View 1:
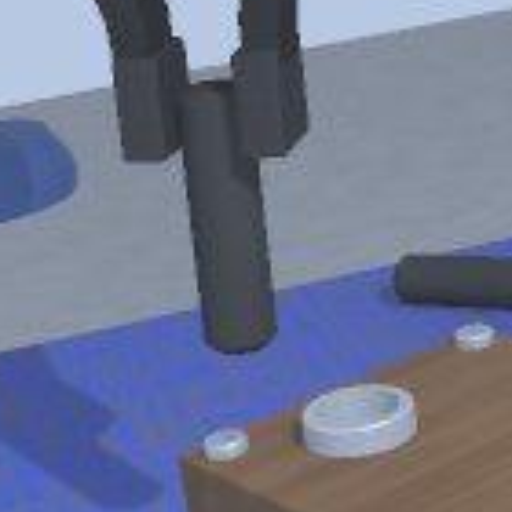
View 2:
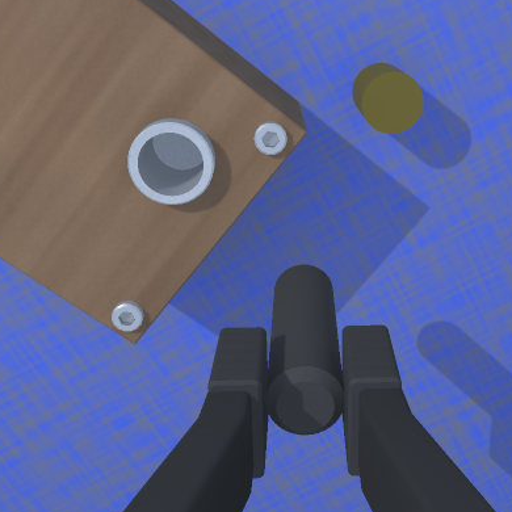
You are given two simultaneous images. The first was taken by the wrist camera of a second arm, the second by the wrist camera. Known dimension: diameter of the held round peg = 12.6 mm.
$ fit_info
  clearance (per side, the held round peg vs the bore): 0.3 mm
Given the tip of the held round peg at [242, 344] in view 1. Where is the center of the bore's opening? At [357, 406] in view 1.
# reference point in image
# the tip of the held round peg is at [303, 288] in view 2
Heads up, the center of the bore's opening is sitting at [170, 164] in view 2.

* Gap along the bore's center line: 0.4 mm
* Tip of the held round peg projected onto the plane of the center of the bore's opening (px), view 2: [303, 287]
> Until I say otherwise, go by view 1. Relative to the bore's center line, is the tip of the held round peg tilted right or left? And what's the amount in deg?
Left, 3°
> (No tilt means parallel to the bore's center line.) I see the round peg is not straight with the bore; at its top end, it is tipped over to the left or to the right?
It is tipped to the right.
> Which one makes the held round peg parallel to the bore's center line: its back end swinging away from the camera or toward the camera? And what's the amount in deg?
Away, 1°
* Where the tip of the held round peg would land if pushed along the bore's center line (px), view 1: [242, 346]
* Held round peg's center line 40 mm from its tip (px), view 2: [305, 388]
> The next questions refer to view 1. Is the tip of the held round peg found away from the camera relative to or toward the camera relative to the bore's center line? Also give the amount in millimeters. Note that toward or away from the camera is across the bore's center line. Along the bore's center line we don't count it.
Away, 34.9 mm
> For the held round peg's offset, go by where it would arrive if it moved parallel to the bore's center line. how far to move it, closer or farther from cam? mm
closer, 34.9 mm
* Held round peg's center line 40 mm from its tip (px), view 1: [215, 117]
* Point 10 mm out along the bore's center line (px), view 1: [347, 344]
